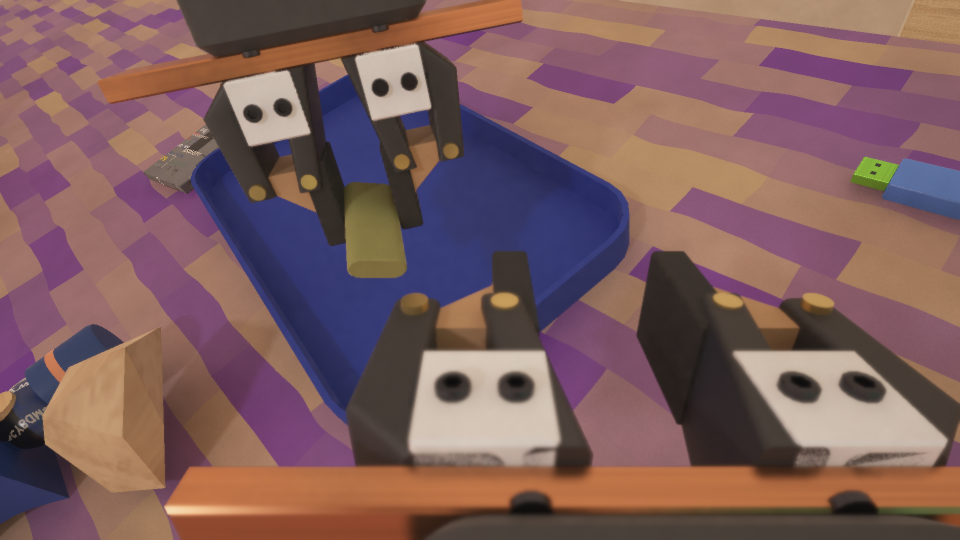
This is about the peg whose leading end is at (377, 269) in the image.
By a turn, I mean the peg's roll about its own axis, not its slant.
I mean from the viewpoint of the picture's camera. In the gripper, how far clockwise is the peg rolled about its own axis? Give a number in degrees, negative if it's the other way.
20

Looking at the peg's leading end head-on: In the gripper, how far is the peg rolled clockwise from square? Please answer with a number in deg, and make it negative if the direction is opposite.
20
